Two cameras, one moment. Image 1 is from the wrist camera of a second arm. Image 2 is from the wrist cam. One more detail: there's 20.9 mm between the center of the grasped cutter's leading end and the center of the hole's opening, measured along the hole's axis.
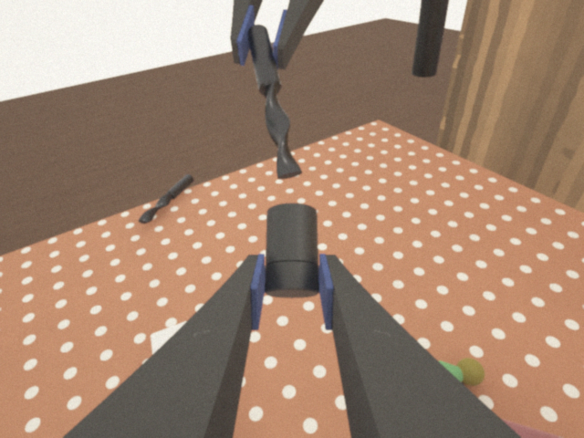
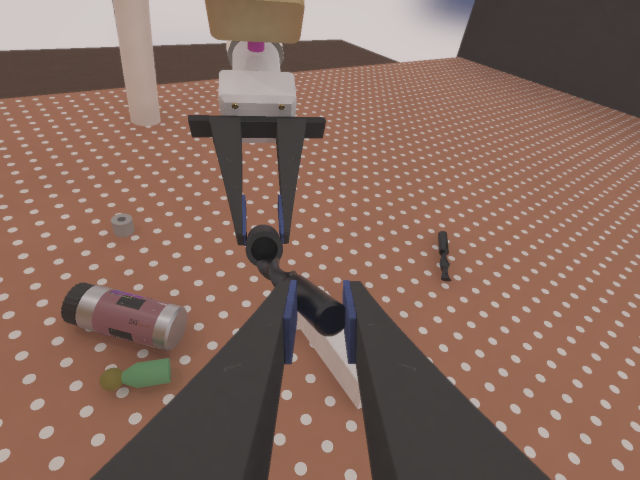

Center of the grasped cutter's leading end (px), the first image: (290, 175)
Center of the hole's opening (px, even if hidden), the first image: (292, 212)
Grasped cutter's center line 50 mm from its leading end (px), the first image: (271, 92)
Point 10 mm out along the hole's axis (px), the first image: (292, 192)
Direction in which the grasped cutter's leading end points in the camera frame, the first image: [0.20, 0.92, -0.34]
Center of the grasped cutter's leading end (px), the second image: (267, 264)
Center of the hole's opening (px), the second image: (264, 249)
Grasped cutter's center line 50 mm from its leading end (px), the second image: (294, 287)
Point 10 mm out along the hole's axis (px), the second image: (264, 252)
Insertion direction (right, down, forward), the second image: [-0.16, -0.16, 0.97]
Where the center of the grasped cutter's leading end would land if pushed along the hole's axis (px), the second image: (266, 256)
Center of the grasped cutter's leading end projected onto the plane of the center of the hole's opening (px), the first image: (290, 216)

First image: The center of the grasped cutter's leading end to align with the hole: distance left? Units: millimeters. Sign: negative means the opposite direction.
-0.9

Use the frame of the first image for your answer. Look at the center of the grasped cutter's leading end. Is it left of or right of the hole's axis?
Left

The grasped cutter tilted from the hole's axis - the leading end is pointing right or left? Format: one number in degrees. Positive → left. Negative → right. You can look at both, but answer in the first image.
-11.6

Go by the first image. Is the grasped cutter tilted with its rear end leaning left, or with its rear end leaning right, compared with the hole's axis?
Left

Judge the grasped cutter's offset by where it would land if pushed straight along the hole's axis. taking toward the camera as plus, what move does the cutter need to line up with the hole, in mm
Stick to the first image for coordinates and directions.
+4.3 mm

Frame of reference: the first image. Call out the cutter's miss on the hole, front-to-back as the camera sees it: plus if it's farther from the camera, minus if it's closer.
+4.3 mm

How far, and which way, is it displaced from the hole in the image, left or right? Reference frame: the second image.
0.9 mm right

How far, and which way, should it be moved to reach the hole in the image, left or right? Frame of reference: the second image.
0.9 mm left
